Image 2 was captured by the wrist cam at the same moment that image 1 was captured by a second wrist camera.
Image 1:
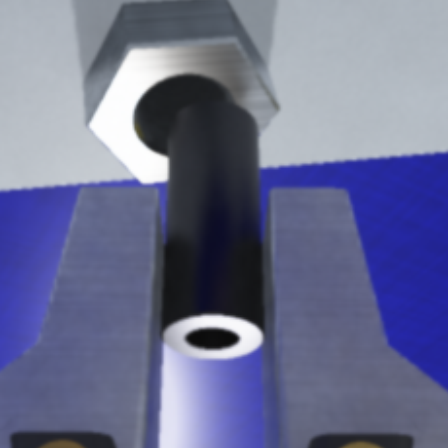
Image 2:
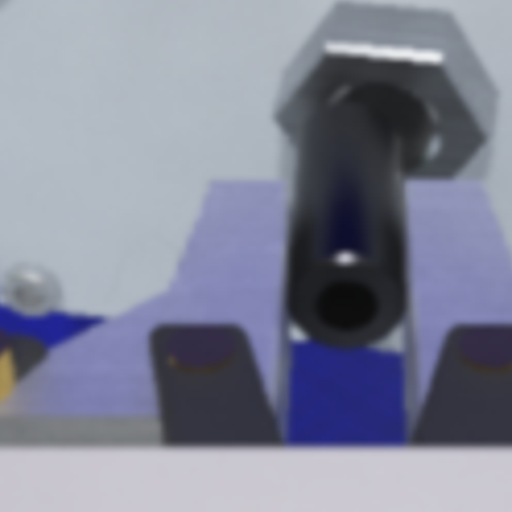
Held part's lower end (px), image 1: [214, 132]
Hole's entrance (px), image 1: [184, 118]
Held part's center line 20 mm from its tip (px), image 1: [212, 300]
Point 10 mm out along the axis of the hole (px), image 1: [196, 184]
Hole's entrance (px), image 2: [380, 129]
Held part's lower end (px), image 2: [346, 145]
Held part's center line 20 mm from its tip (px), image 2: [346, 276]
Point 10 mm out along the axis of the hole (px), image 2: [366, 200]
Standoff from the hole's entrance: 2.6 mm
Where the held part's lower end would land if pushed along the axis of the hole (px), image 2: [351, 127]
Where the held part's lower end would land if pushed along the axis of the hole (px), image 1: [210, 116]
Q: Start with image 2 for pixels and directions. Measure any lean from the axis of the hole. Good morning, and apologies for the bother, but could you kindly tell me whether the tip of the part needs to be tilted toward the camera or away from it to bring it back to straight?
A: Toward
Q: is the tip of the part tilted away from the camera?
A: yes
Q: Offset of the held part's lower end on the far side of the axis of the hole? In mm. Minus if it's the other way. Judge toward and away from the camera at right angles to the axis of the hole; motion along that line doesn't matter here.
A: 0.4
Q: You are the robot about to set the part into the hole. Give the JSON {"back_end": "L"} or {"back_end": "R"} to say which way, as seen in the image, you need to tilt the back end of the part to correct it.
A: {"back_end": "L"}
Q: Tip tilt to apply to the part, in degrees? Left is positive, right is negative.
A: -7°
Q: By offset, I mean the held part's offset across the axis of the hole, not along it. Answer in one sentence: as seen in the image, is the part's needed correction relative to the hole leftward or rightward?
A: Its needed correction is rightward.
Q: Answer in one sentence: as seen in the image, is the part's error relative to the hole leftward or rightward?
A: Its error is leftward.
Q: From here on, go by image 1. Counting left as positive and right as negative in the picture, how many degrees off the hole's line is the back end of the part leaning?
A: 9°
